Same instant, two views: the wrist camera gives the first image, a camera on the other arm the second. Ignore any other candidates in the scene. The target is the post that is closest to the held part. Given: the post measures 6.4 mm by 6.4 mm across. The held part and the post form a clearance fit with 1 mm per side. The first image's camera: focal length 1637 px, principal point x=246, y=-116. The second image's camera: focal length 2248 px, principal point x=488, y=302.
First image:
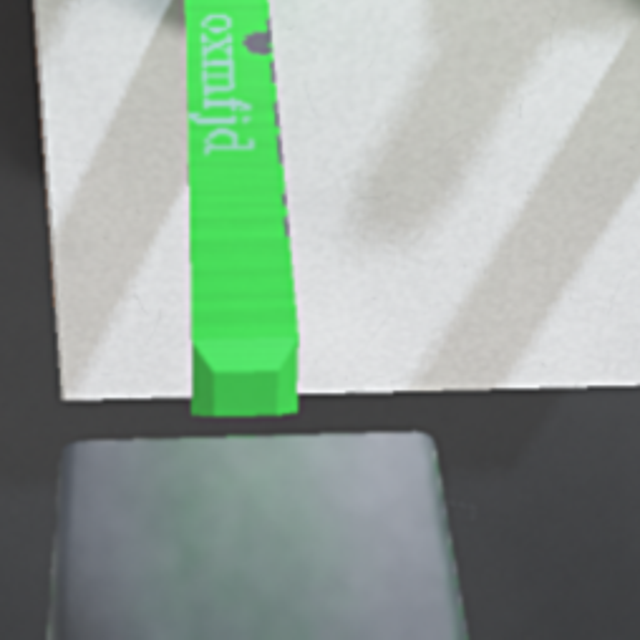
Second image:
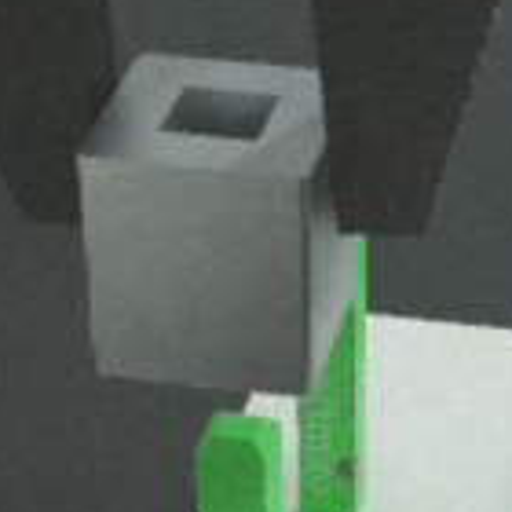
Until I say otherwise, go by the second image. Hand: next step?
It's lined up and straight, so push it straight on.
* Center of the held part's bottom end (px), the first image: x=246, y=553
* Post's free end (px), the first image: x=245, y=393
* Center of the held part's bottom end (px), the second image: x=228, y=329
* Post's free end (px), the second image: x=238, y=425
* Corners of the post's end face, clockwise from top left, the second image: x=223, y=411, x=263, y=416, x=253, y=439, x=212, y=435
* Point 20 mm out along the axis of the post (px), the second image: x=231, y=233
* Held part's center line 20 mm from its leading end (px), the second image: x=220, y=125
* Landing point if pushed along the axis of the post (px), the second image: x=232, y=428
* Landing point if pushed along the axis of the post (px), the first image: x=238, y=399
